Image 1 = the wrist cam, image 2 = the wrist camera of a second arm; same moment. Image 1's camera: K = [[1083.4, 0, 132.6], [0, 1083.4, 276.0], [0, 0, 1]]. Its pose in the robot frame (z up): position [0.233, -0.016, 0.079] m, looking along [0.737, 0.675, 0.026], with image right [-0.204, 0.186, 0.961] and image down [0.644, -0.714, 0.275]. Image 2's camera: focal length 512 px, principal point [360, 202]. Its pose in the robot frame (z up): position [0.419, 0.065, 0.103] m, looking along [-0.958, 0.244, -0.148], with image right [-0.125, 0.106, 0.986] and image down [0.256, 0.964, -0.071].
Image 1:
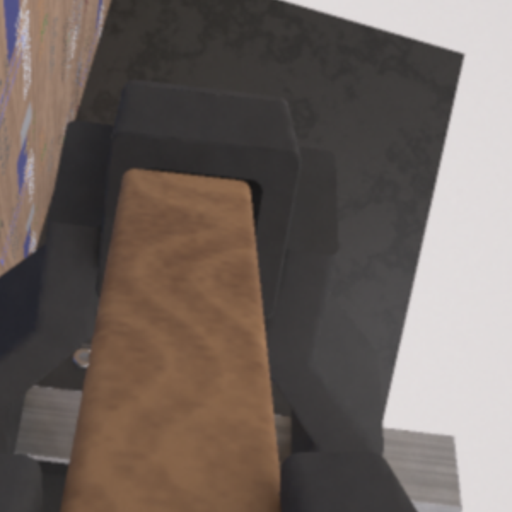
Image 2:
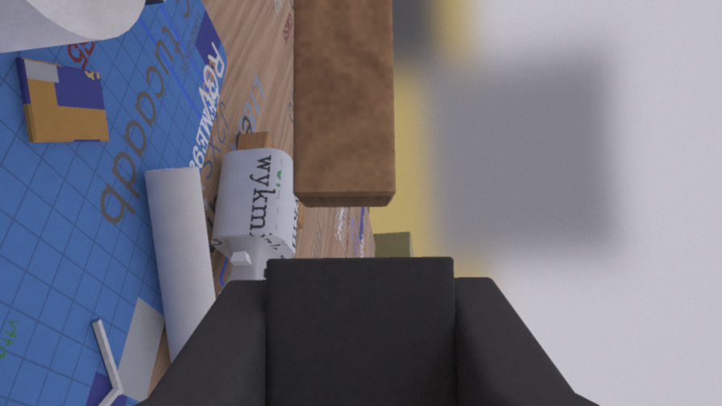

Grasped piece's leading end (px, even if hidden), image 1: [180, 231]
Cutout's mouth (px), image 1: [195, 230]
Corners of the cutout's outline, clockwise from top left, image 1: [141, 166], [264, 181], [246, 290], [128, 276]
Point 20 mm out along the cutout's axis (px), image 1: [194, 293]
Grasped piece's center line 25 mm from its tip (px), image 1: [175, 321]
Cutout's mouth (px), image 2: [359, 258]
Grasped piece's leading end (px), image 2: [345, 202]
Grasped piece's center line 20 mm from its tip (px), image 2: [344, 91]
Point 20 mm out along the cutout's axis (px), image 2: [358, 139]
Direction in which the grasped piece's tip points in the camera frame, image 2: [0.01, 0.99, -0.12]
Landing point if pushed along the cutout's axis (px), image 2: [345, 259]
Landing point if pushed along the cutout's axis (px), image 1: [181, 203]
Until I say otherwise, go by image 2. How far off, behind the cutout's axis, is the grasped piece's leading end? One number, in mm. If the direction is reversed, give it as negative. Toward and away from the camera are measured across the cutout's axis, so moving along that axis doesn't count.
3.8
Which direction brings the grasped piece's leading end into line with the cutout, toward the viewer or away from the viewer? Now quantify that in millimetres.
3.8 mm toward
